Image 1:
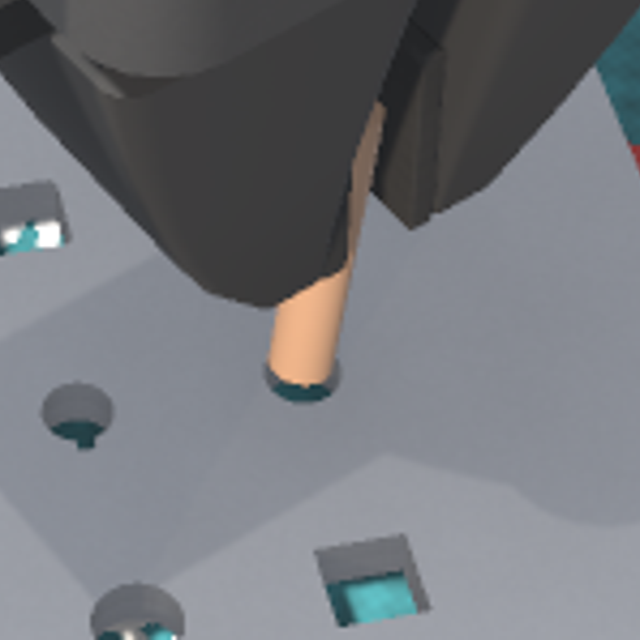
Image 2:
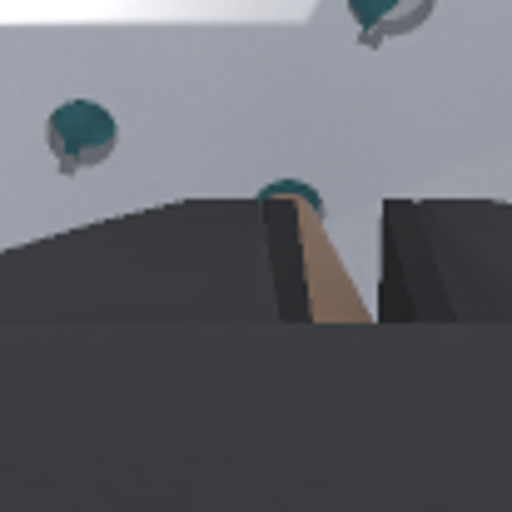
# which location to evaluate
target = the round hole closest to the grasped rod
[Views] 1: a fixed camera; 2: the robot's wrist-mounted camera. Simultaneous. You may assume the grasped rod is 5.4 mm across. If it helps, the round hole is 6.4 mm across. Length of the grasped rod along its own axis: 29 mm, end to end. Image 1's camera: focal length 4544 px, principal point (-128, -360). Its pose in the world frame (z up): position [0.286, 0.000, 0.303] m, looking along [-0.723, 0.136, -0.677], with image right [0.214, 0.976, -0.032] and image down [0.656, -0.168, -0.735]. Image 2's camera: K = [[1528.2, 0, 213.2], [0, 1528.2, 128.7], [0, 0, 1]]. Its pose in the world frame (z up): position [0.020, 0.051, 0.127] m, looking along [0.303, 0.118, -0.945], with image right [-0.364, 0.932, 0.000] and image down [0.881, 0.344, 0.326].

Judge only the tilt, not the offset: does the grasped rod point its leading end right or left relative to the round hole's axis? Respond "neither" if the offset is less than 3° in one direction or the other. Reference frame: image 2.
Left
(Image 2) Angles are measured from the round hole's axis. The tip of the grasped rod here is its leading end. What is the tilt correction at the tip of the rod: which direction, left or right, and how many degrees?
Right, 7.7°
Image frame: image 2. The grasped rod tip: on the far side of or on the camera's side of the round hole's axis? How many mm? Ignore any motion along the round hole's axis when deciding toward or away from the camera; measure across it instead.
0.0 mm
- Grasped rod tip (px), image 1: (301, 360)
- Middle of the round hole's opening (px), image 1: (302, 372)
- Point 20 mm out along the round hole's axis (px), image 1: (310, 214)
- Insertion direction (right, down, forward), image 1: [0.03, 0.74, 0.68]
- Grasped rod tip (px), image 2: (285, 223)
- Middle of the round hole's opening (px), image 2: (287, 214)
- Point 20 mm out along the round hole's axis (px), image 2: (300, 318)
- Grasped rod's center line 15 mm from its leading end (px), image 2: (320, 297)
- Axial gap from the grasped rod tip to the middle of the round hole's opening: 1.8 mm
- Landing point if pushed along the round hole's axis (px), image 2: (284, 215)
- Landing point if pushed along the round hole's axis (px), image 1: (300, 374)
